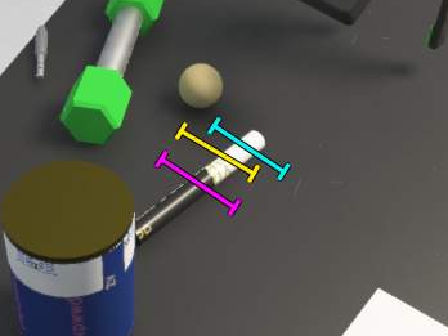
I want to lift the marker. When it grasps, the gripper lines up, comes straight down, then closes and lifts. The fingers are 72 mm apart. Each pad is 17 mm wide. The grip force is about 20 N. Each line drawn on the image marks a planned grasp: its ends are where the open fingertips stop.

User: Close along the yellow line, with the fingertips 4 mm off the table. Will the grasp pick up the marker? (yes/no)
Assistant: yes
